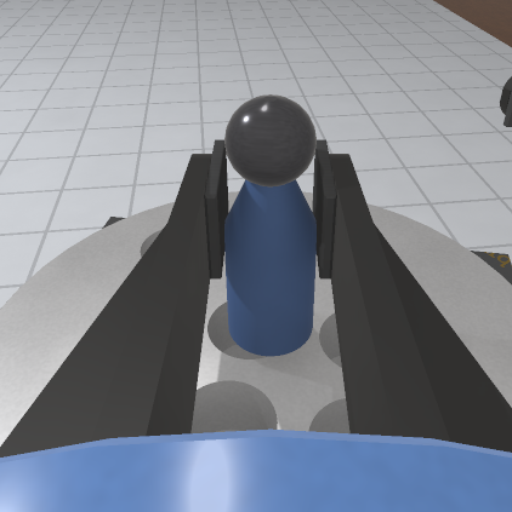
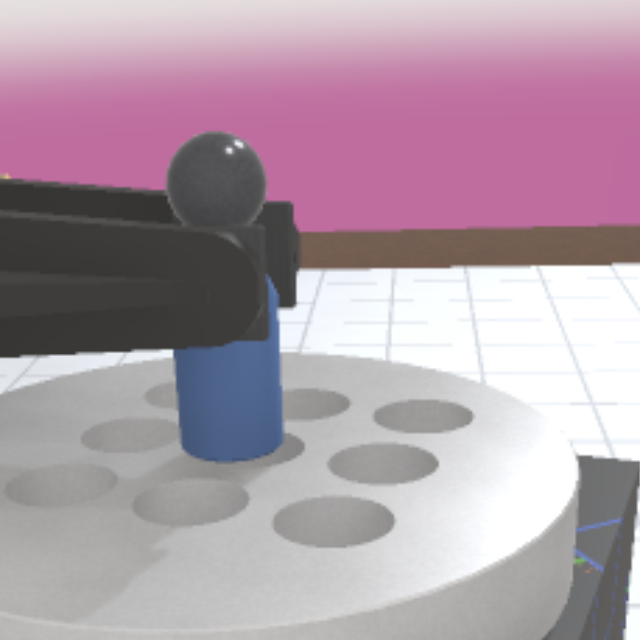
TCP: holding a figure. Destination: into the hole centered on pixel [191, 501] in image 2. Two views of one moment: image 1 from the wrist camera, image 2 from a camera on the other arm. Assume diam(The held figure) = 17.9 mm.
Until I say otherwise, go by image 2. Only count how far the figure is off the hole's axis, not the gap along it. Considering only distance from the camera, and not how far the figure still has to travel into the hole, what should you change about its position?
Move it closer to the camera

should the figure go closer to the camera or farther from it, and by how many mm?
closer to the camera, 18.3 mm

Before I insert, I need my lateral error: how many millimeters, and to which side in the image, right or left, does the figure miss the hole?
7.6 mm, right

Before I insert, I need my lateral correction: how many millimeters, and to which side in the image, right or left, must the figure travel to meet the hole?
7.6 mm, left

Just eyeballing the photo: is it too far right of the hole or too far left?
It's too far right.
